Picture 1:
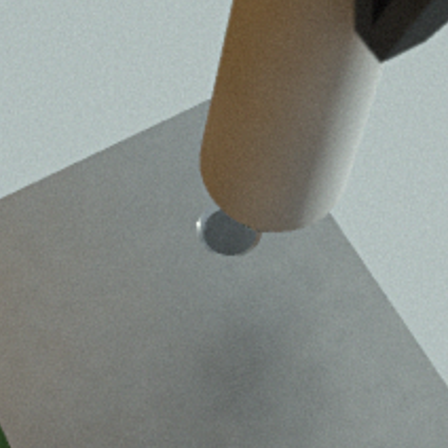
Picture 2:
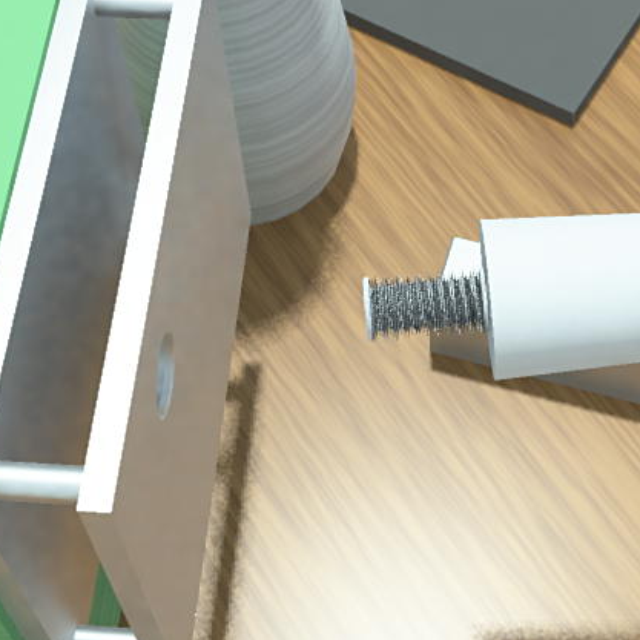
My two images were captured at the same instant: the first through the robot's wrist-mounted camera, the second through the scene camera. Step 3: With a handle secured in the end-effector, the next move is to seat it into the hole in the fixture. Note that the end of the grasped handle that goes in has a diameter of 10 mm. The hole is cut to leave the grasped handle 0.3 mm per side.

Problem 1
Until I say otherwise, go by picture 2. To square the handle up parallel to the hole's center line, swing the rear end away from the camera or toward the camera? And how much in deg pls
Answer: Toward, 1°
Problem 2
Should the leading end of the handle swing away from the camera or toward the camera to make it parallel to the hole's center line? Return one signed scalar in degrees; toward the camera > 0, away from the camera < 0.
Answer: -1
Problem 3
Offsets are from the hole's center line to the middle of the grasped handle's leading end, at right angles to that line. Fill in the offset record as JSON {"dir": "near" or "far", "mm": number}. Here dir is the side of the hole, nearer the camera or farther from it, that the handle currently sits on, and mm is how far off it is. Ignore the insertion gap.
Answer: {"dir": "far", "mm": 5}
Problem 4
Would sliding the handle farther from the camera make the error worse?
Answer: Yes
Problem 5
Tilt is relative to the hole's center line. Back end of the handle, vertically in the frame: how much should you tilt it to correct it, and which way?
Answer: 8°, down
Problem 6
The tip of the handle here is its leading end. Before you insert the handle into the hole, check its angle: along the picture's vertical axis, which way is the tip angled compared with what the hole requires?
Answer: Down
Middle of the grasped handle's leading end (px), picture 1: [262, 207]
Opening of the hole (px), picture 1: [229, 228]
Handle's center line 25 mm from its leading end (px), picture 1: [279, 142]
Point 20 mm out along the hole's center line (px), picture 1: [227, 178]
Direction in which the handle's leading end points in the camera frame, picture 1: [-0.10, 0.33, 0.94]
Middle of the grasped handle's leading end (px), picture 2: [366, 309]
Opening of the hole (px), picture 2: [165, 374]
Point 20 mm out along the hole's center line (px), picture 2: [302, 382]
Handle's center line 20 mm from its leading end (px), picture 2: [501, 298]
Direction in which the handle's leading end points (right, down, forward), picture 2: [-1.00, 0.09, 0.05]
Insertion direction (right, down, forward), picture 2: [-1.00, -0.04, 0.09]
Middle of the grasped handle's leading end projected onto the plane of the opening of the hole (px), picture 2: [177, 299]
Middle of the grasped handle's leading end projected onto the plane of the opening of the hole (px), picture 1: [261, 276]
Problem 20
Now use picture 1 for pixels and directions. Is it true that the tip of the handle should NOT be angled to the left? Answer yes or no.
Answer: yes
